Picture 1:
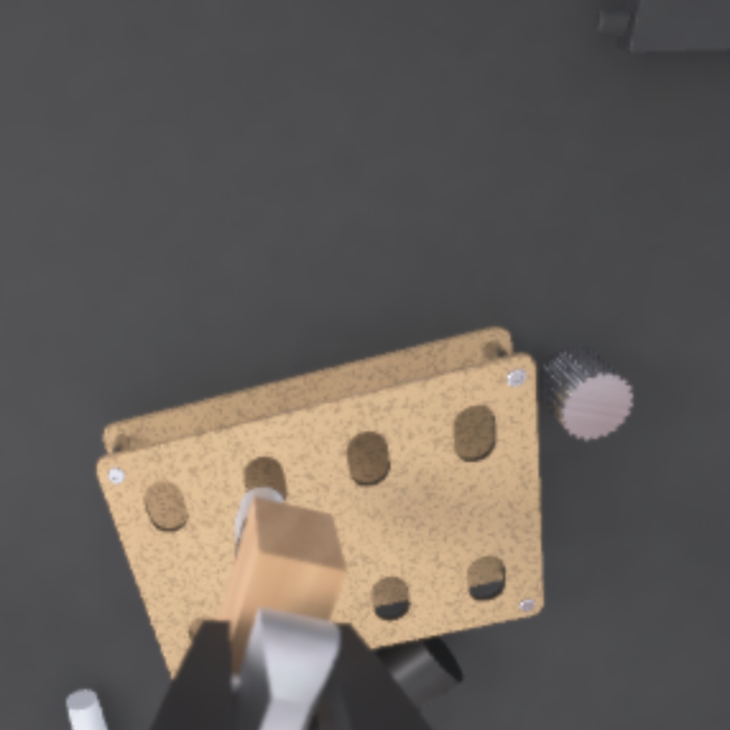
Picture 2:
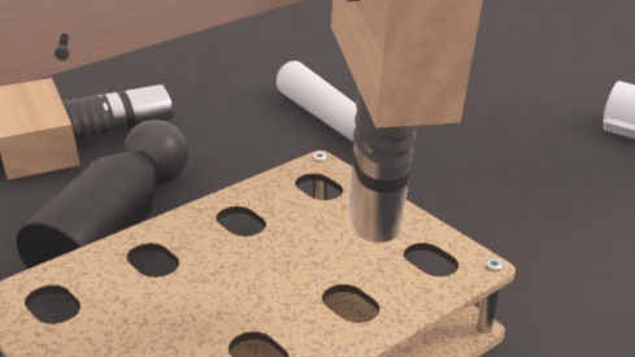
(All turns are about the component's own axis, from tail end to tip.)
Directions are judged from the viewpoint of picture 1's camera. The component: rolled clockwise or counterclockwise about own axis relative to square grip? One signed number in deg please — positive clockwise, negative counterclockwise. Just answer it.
13
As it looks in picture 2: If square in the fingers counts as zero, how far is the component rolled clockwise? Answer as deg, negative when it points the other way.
13
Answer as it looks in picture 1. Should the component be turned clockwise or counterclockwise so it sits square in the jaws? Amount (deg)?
Counterclockwise, 13 degrees
